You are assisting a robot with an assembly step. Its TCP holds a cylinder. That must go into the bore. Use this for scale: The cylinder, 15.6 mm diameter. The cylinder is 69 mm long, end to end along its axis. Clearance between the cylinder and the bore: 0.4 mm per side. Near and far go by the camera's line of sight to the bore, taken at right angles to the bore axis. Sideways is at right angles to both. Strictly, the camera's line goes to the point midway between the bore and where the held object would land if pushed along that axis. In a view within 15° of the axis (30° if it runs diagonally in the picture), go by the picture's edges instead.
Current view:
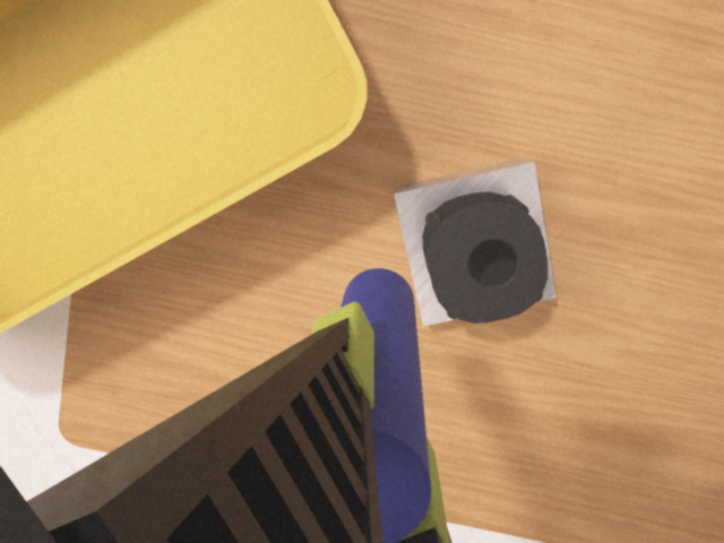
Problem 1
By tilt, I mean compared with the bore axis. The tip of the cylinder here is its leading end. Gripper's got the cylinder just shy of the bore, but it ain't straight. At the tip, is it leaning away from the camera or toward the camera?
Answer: Away
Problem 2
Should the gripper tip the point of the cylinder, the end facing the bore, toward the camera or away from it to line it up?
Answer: Toward the camera
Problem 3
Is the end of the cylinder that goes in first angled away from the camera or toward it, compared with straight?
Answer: away
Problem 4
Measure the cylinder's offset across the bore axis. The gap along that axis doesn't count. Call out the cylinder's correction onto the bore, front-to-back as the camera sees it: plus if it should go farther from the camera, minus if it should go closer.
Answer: +25.6 mm
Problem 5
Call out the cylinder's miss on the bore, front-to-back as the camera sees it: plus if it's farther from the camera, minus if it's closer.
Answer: -25.6 mm
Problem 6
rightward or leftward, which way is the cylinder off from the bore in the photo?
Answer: leftward
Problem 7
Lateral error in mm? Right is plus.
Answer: -31.8 mm
